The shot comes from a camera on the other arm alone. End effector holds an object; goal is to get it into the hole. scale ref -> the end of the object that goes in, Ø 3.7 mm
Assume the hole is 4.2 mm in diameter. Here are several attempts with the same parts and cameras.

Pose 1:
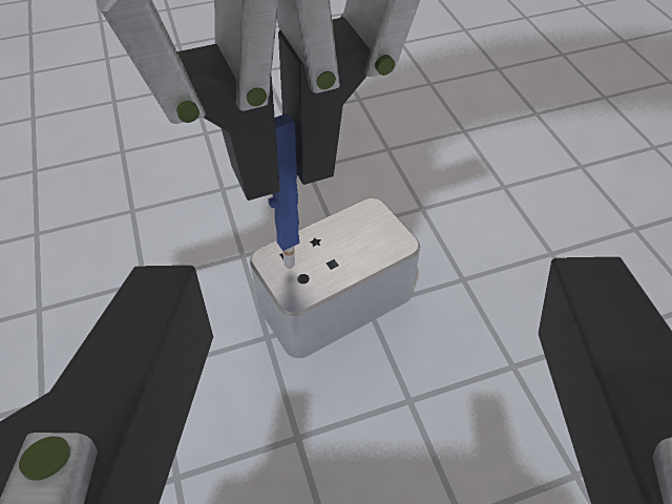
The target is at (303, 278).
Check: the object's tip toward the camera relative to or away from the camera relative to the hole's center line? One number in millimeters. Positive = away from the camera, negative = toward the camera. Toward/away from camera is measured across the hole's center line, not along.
4
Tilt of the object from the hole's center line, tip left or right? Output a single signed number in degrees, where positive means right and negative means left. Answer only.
-1.9
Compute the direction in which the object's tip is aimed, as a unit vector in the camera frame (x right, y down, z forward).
[-0.03, 0.62, 0.78]

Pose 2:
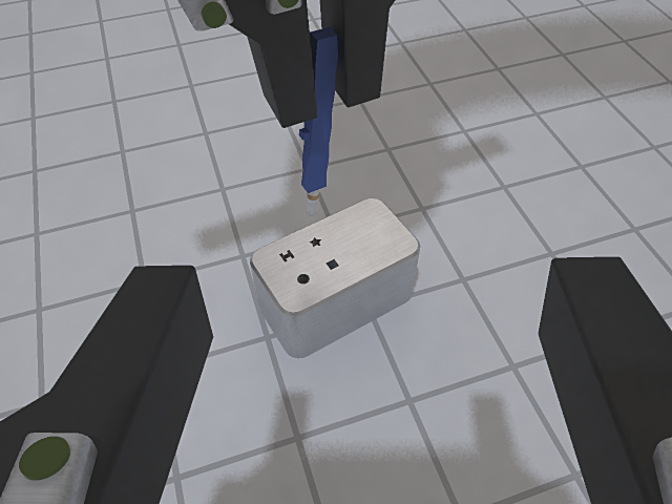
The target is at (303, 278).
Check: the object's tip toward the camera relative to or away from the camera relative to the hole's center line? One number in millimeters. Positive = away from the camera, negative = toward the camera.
8
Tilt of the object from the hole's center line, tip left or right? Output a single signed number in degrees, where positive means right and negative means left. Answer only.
-5.0
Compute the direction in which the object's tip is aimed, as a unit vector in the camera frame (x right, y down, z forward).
[-0.08, 0.63, 0.77]
